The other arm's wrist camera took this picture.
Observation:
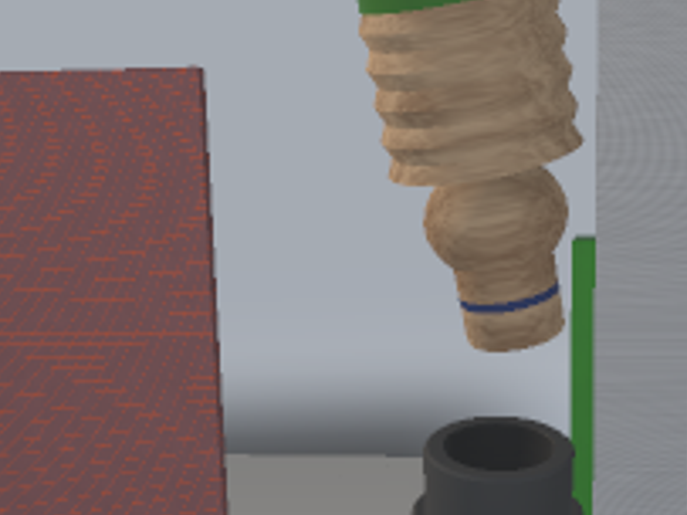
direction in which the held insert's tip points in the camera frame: [0.19, 0.89, 0.41]
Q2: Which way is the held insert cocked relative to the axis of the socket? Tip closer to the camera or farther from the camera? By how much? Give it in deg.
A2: 1° closer
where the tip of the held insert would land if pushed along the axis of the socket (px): (514,420)
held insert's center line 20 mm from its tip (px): (486,167)
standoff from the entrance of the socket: 11.2 mm
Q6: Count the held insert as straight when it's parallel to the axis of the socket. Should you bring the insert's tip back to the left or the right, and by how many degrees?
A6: The left, 11°
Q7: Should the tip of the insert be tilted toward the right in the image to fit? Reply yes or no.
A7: no
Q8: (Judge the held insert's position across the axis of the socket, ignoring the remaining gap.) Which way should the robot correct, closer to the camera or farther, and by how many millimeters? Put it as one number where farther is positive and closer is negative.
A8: -7.1 mm
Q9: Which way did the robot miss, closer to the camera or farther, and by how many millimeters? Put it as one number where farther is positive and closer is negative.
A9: +7.1 mm
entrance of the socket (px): (499,445)
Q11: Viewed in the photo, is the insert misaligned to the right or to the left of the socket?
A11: Right
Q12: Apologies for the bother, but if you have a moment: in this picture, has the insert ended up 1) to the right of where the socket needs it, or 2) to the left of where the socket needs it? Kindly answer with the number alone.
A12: 1
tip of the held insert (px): (516,334)
